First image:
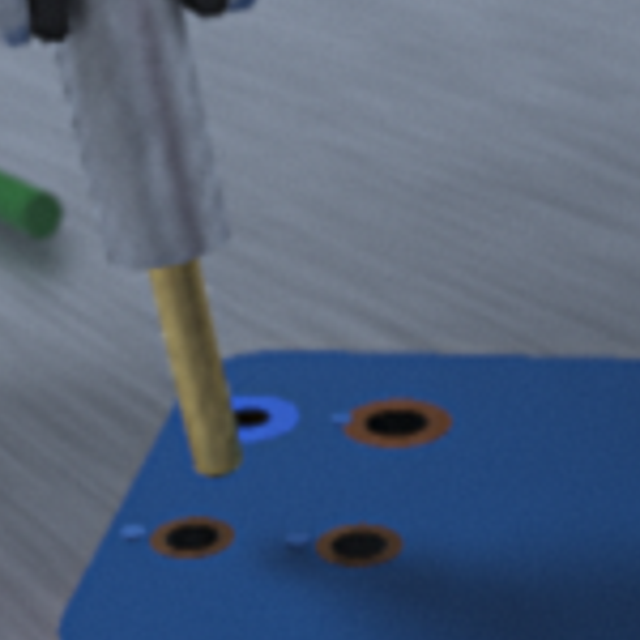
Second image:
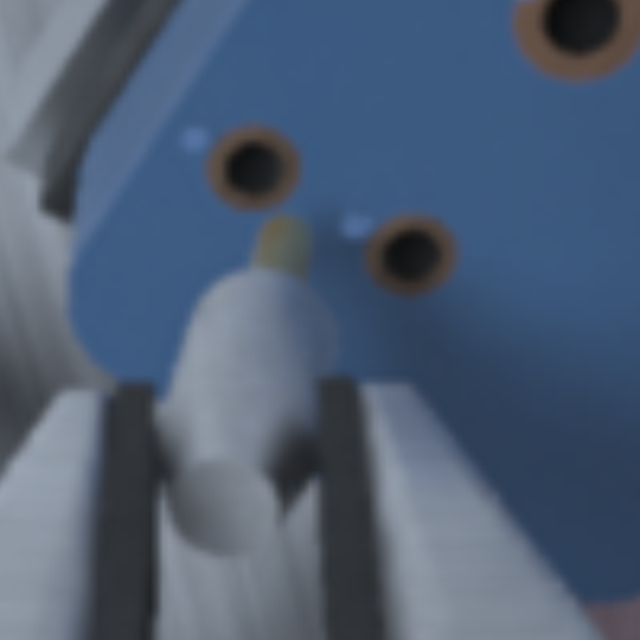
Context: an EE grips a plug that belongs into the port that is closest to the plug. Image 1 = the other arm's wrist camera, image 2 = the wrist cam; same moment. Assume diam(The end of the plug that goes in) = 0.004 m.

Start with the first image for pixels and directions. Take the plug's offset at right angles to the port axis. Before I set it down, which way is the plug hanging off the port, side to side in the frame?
Right

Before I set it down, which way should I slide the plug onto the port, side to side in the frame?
Left

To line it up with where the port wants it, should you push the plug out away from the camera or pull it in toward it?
Push out

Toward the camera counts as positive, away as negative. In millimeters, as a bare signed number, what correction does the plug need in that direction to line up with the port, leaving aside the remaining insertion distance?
-1.5

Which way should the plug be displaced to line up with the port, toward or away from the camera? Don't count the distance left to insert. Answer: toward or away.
away

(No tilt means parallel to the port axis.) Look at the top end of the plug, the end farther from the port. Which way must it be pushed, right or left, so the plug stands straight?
Right

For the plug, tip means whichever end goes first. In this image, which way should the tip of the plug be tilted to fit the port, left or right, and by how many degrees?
Left, 8.0 degrees

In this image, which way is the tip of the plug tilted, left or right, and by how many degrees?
Right, 8.0 degrees

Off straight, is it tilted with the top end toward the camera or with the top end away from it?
Top away
